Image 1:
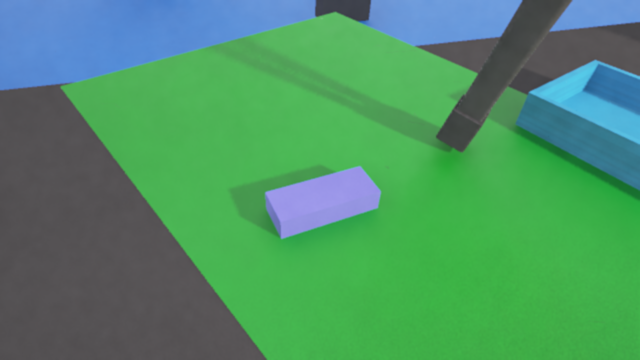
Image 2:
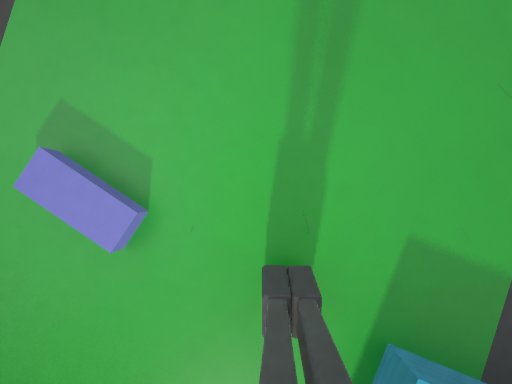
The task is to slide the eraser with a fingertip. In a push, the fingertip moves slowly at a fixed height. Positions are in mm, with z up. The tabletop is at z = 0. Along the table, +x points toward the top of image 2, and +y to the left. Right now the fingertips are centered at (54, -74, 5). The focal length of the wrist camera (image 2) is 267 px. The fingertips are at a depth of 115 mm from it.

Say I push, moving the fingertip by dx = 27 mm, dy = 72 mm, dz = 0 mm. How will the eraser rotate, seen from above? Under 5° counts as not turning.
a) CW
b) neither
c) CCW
b
